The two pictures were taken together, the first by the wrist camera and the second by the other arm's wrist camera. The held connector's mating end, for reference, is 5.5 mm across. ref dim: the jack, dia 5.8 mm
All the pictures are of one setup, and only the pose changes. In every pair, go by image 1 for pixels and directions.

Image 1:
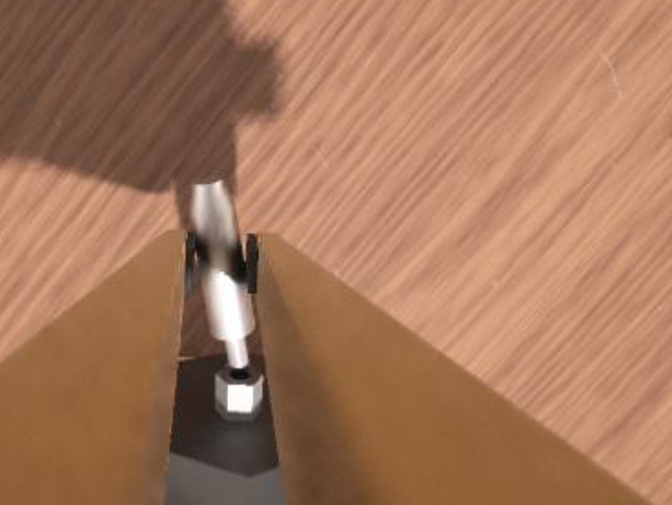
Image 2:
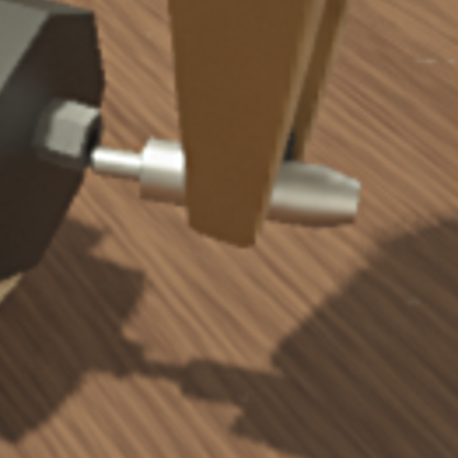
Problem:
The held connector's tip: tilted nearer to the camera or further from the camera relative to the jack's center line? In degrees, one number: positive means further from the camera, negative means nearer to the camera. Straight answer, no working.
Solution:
2
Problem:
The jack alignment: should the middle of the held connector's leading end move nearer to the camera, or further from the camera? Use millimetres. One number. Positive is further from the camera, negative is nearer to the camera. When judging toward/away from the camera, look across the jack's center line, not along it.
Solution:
-4.2
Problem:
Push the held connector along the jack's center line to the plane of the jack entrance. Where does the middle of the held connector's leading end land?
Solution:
(239, 367)

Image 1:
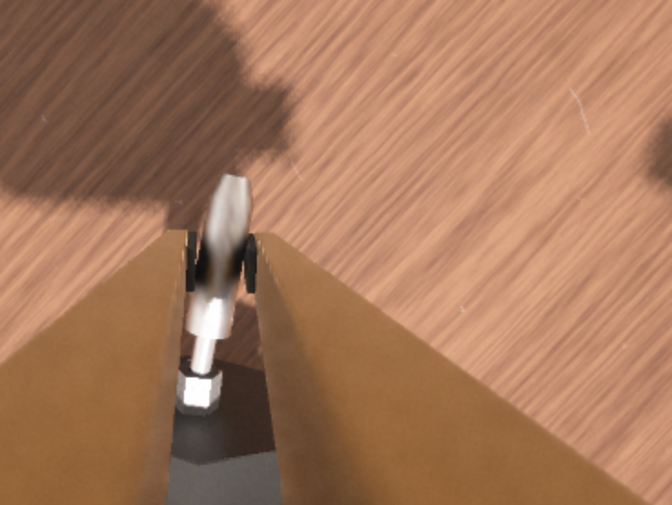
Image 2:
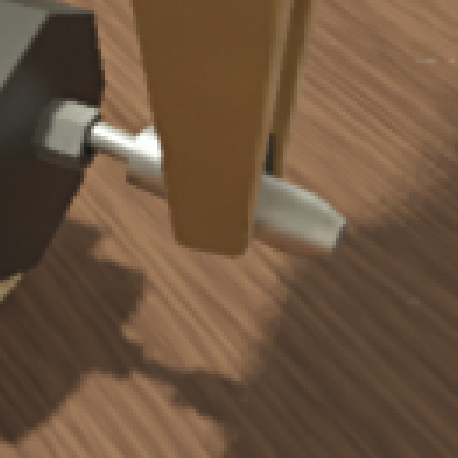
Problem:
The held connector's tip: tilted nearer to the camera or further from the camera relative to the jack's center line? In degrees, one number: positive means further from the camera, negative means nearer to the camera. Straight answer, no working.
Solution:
-5
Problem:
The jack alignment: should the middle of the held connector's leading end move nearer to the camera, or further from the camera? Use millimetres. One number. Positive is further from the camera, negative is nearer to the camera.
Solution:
2.0
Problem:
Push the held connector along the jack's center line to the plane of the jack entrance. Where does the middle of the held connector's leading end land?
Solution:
(199, 372)

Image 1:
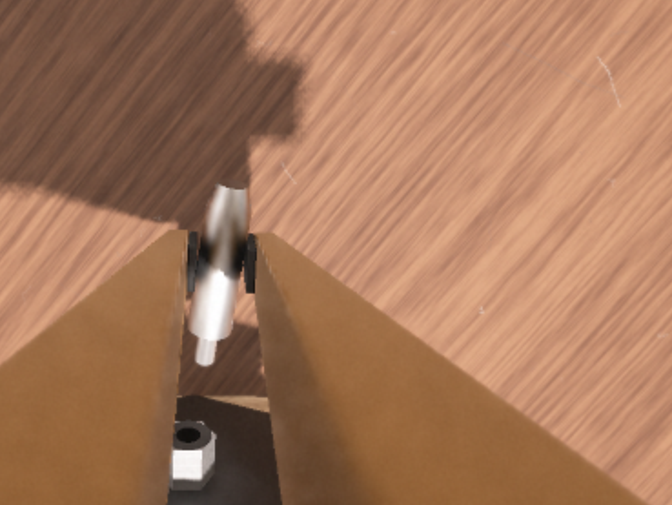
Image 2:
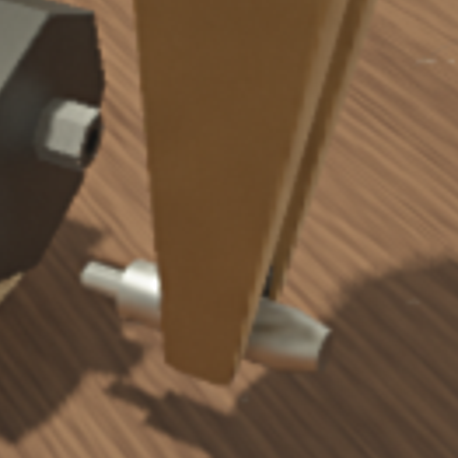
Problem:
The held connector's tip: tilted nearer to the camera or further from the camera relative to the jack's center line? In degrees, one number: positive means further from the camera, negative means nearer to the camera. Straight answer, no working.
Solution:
6
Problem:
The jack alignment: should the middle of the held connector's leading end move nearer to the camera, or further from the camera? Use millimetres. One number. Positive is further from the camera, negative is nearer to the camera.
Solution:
-29.5
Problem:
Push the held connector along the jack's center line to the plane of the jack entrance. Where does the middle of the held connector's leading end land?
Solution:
(203, 369)

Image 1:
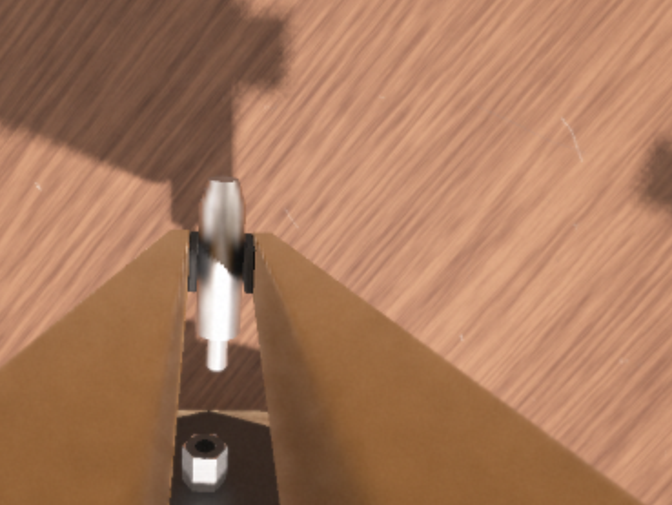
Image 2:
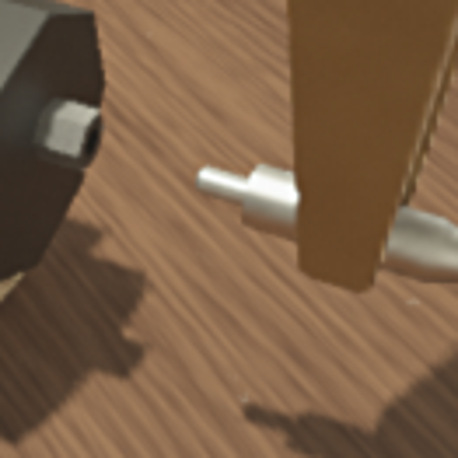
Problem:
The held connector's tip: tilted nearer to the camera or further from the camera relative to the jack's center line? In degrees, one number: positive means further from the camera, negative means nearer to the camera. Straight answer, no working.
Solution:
0
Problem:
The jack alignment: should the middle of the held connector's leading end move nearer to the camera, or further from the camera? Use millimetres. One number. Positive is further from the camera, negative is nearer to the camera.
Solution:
0.5
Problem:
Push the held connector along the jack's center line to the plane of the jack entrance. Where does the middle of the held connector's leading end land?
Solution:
(213, 447)

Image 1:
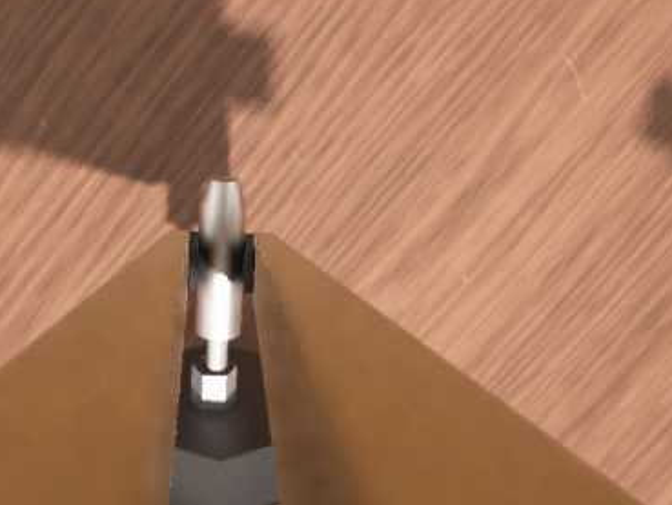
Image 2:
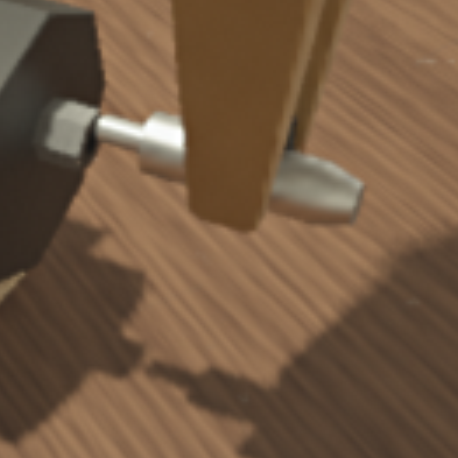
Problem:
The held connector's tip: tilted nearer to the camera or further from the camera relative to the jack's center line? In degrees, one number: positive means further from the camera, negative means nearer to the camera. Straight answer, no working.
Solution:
0
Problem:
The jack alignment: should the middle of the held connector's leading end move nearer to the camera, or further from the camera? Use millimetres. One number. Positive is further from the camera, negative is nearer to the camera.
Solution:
4.1
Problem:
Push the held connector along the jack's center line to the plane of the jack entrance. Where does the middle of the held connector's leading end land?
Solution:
(216, 373)
